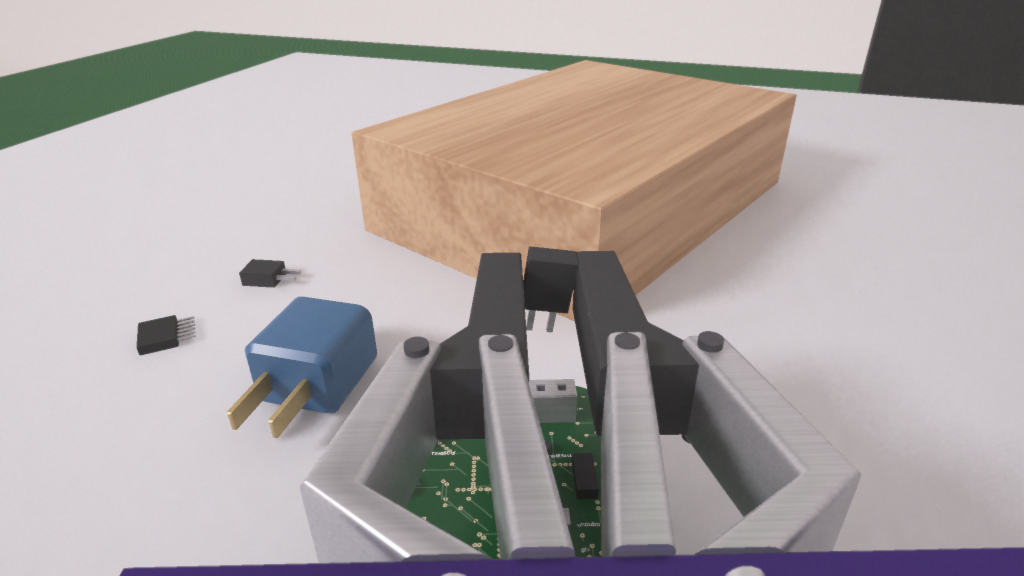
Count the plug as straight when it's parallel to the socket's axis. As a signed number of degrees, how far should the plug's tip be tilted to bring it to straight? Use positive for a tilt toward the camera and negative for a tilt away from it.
+2°
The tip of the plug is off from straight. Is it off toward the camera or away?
away
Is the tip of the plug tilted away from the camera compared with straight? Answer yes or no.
yes
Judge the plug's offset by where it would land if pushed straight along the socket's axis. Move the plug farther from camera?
No
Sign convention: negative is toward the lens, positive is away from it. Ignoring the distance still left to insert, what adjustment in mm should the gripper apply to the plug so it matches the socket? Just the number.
-9.1
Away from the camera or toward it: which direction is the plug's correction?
Toward the camera.
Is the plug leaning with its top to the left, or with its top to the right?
Top to the right
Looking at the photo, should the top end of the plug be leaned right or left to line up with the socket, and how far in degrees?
Left, 8°
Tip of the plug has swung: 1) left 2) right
1
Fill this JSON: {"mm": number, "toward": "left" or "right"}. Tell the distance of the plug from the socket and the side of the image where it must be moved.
{"mm": 3.4, "toward": "right"}
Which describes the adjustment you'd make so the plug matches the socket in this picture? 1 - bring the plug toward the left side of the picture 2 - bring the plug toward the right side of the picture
2
